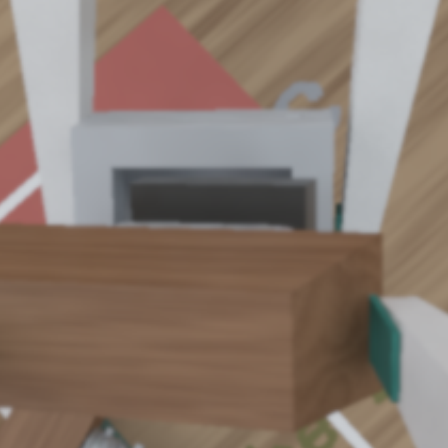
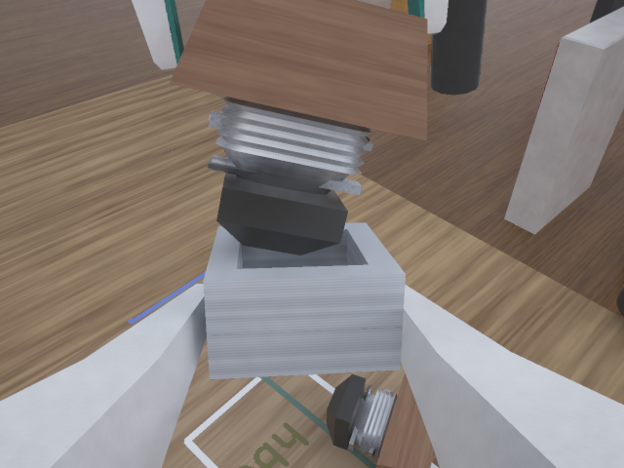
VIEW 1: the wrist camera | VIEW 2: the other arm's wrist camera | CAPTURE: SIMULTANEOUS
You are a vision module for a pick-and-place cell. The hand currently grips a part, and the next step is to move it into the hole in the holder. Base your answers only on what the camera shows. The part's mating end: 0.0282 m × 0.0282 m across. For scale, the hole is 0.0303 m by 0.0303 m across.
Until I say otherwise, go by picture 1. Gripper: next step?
Swing the part's tail end 13° right, pivoting on its leading end. Move the part 7 mm left. Then push it straight in.
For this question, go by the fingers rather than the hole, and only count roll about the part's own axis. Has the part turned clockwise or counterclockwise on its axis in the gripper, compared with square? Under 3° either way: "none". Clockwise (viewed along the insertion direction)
none
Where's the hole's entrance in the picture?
(202, 255)
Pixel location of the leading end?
(243, 255)
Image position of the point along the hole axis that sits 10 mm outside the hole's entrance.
(197, 270)
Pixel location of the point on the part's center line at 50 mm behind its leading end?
(137, 334)
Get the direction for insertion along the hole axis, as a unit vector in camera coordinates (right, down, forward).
[0.11, -0.23, 0.97]
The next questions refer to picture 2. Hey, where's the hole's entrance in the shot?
(298, 246)
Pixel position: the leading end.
(270, 240)
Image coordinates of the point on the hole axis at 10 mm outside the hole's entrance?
(298, 208)
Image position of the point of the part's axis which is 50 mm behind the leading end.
(314, 34)
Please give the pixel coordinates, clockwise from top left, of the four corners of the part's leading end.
(243, 227), (295, 236), (300, 255), (242, 245)
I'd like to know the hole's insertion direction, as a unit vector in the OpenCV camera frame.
[0.00, 0.96, 0.29]
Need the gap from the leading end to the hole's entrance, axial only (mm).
2 mm
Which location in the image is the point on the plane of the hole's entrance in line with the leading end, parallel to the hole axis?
(271, 248)
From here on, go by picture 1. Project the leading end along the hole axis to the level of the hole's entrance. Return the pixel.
(244, 252)
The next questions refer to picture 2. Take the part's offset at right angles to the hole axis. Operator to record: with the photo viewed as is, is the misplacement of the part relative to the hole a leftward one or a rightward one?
Leftward
